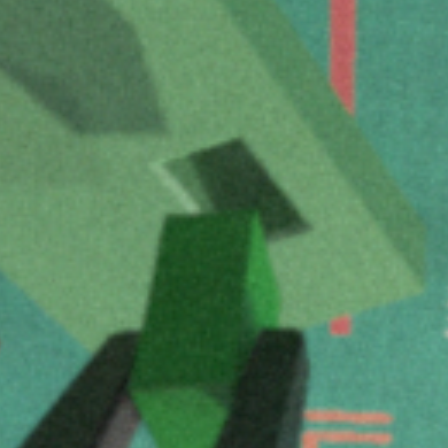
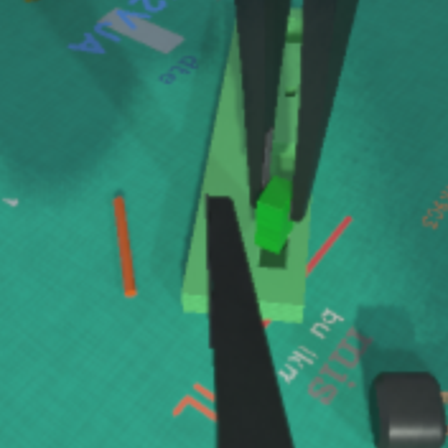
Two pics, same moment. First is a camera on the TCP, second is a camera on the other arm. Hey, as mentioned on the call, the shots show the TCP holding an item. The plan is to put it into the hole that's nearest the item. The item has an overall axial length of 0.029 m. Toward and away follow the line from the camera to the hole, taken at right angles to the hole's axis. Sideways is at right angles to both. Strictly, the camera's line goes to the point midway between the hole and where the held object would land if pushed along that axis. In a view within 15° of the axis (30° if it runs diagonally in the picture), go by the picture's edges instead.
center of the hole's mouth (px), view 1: (234, 198)
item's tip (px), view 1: (225, 256)
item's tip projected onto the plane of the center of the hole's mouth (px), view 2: (273, 251)
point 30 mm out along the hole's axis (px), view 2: (275, 207)
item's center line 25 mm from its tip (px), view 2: (277, 198)
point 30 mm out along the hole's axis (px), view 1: (203, 370)
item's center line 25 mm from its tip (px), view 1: (202, 408)
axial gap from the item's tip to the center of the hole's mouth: 10.9 mm
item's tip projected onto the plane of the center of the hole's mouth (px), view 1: (235, 198)
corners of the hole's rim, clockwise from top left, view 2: (261, 234), (287, 237), (285, 267), (258, 265)
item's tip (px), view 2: (274, 236)
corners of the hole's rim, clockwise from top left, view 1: (159, 167), (237, 140), (305, 227), (231, 250)
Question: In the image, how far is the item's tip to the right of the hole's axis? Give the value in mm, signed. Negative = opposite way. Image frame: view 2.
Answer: 0.1
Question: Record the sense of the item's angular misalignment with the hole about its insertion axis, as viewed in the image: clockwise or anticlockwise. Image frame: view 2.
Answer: clockwise
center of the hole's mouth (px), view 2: (273, 251)
